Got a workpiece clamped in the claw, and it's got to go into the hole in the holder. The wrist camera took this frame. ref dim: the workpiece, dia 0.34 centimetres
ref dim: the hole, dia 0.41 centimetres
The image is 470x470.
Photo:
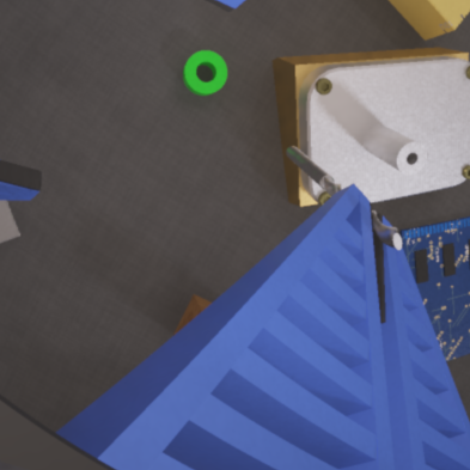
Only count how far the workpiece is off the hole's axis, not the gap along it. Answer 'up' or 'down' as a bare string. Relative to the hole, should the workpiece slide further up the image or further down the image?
down

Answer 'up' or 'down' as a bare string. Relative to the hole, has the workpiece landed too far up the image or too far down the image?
up

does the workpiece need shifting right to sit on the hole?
yes

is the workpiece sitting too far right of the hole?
no

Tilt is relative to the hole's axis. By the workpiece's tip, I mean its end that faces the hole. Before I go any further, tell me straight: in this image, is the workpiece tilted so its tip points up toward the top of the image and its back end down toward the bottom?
No
